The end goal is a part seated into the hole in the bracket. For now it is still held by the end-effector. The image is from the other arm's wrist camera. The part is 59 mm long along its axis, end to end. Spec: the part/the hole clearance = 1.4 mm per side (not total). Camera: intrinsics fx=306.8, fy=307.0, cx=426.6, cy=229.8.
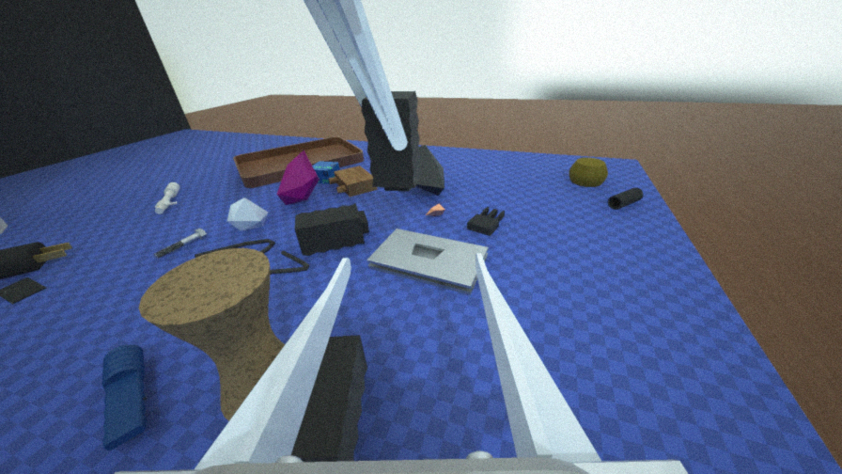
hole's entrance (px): [426, 251]
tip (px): [398, 187]
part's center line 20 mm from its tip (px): [396, 159]
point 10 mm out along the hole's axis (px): [425, 240]
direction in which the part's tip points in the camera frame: [0.04, 0.84, 0.54]
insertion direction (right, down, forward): [0.04, 0.85, 0.53]
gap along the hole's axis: 60 mm
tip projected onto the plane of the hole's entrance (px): [405, 256]
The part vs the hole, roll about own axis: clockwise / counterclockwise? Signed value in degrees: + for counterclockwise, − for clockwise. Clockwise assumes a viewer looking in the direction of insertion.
15
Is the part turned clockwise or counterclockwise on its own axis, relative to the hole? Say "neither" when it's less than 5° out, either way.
counterclockwise
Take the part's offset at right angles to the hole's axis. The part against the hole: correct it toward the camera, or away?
away
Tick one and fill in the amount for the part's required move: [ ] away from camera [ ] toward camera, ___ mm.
Away from camera, 5 mm
